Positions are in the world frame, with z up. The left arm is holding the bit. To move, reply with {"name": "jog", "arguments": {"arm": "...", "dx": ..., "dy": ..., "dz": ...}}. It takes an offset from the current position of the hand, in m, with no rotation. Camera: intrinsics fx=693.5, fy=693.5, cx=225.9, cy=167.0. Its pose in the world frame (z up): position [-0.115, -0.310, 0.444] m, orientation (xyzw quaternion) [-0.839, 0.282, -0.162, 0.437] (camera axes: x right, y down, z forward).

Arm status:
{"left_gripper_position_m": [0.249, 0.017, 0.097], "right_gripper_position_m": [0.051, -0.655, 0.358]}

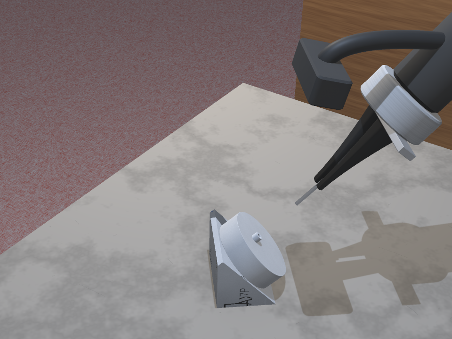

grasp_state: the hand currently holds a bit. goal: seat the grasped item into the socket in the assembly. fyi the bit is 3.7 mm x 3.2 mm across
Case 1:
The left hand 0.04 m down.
{"name": "jog", "arguments": {"arm": "left", "dx": 0.000, "dy": 0.000, "dz": -0.040}}
